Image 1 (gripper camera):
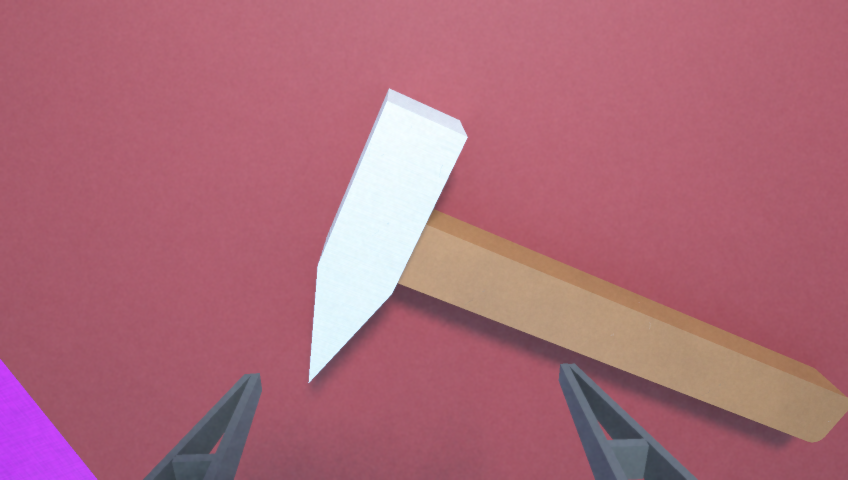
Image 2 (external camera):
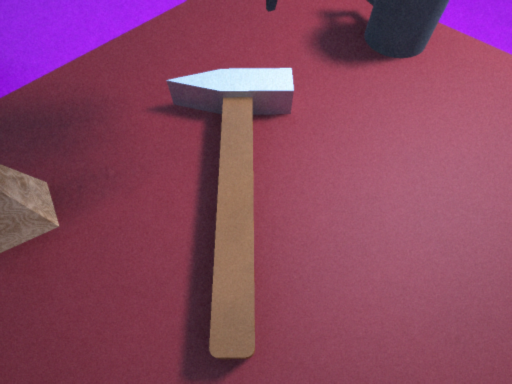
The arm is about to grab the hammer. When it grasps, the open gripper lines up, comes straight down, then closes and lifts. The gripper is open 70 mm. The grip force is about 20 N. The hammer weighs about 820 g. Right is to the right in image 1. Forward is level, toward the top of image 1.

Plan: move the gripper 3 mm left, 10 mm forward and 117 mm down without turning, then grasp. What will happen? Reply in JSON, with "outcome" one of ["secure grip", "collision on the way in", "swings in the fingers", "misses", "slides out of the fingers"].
{"outcome": "swings in the fingers"}
